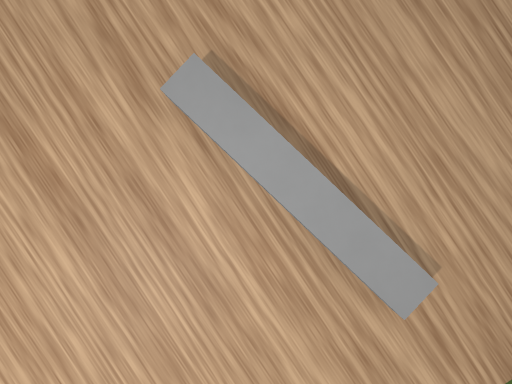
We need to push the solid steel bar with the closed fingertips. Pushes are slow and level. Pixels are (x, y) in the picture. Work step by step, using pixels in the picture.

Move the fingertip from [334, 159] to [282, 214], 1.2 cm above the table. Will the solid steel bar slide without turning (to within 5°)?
Center of mass: [296, 186]
Looking along the push, its line passes 0.8 cm left of the center of mass.
Pushing on the left turns it clockwise.
Answer: No.
